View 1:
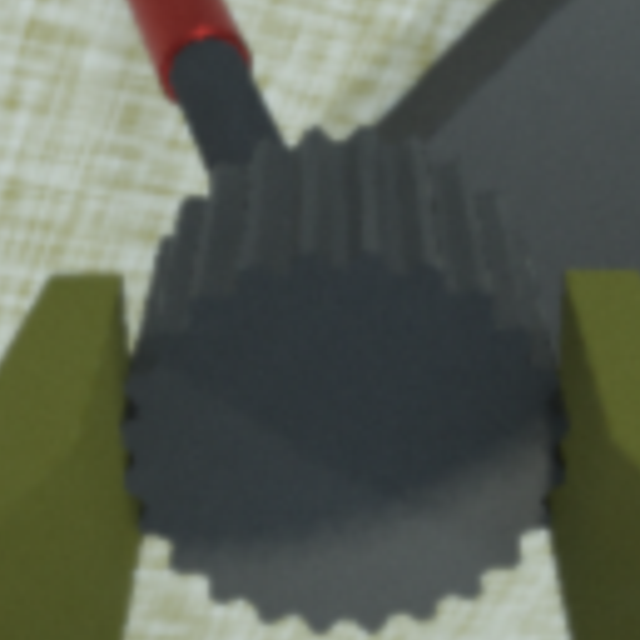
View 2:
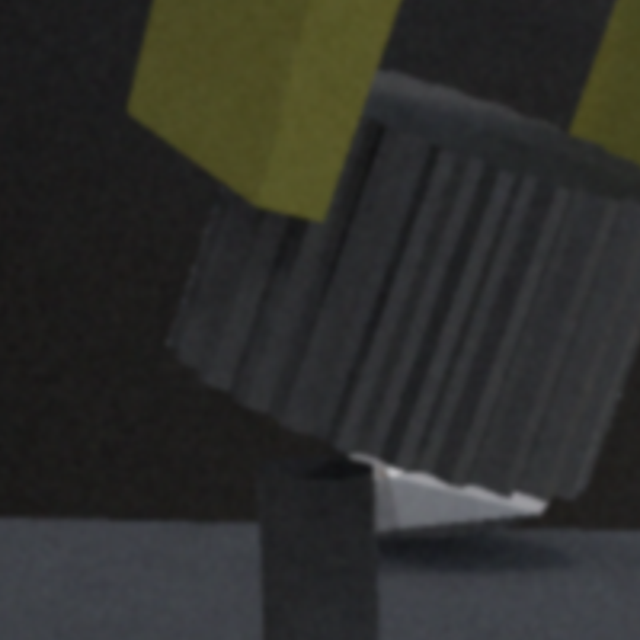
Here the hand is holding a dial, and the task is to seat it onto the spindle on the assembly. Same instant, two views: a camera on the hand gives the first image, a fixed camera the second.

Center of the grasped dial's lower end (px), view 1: [342, 306]
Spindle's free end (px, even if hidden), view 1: [327, 338]
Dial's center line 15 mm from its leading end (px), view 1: [342, 411]
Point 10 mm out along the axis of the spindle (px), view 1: [365, 420]
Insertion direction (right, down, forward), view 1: [-0.30, -0.61, 0.73]
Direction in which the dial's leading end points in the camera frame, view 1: [-0.01, -0.47, 0.88]
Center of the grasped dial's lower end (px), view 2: [375, 410]
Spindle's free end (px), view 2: [315, 468]
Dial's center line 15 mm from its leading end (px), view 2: [449, 203]
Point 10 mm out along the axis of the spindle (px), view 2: [311, 326]
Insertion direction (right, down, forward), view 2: [0.04, 0.99, 0.09]
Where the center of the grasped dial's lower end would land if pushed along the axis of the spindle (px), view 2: [377, 487]
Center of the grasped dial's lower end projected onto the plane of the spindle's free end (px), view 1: [322, 264]
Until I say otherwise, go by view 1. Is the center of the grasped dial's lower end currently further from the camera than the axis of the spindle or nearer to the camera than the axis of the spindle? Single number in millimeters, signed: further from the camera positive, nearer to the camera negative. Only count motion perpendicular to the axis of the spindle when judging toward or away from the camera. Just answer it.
-7
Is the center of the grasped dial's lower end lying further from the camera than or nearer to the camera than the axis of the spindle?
Nearer
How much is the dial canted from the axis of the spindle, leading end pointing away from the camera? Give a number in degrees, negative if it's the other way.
17.1
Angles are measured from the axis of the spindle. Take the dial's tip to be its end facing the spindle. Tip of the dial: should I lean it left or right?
Left.
